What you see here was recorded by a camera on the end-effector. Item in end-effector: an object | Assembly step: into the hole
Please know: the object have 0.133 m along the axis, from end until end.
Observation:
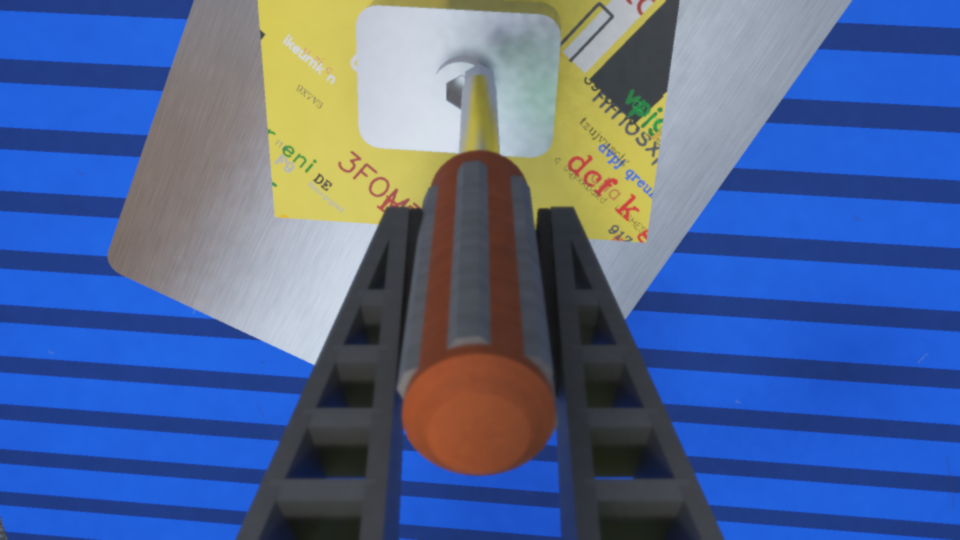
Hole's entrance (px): (461, 92)
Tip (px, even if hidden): (479, 79)
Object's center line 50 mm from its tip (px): (479, 154)
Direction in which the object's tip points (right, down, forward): [0.00, -0.48, 0.87]
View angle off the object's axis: 17 deg
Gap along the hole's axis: 16 mm
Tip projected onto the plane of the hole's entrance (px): (484, 63)

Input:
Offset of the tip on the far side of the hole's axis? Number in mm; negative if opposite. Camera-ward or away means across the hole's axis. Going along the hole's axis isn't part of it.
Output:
-10

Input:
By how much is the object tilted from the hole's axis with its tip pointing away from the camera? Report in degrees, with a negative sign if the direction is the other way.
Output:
0
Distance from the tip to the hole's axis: 10 mm
